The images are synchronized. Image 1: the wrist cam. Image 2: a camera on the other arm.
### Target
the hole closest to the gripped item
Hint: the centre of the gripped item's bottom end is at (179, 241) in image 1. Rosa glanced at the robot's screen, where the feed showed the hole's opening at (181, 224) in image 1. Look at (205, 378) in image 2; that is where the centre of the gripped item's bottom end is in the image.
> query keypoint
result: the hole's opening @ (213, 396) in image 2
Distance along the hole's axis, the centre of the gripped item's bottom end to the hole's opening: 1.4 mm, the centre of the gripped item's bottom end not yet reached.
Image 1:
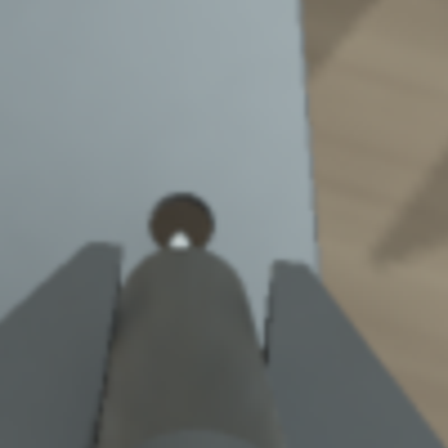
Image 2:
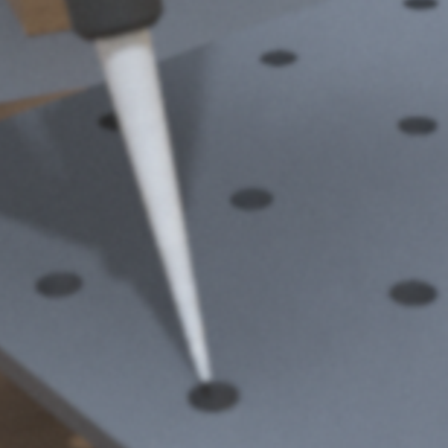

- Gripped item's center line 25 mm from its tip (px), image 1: (181, 284)
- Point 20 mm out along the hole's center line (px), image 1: (184, 178)
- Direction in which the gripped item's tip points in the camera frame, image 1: [-0.10, -0.13, 0.99]
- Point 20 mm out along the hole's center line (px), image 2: (202, 234)
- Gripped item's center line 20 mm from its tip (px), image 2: (161, 198)
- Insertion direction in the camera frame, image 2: [0.03, 0.72, 0.69]
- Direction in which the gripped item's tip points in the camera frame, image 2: [0.20, 0.86, 0.48]
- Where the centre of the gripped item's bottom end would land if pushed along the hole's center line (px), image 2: (206, 388)
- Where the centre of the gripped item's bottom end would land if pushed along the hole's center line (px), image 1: (179, 243)

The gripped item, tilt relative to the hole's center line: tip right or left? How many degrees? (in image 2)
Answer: 9 degrees right

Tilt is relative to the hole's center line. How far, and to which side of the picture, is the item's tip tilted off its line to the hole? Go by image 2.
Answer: 9° to the right

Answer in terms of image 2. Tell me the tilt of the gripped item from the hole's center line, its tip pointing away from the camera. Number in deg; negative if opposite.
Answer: -15

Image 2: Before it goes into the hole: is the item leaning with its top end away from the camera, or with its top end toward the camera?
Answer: away

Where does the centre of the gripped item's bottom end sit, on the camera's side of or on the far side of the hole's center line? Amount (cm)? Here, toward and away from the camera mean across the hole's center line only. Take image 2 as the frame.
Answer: 0.15 cm to the far side

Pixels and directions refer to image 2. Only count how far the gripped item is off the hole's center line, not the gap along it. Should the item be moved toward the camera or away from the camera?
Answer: toward the camera
